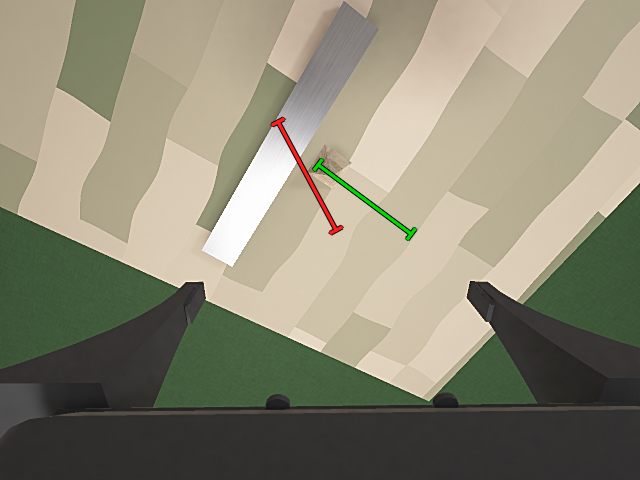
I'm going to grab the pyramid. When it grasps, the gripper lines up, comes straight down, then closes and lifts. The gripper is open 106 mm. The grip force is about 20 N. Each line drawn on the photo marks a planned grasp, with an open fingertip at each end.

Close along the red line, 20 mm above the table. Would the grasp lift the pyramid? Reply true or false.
false
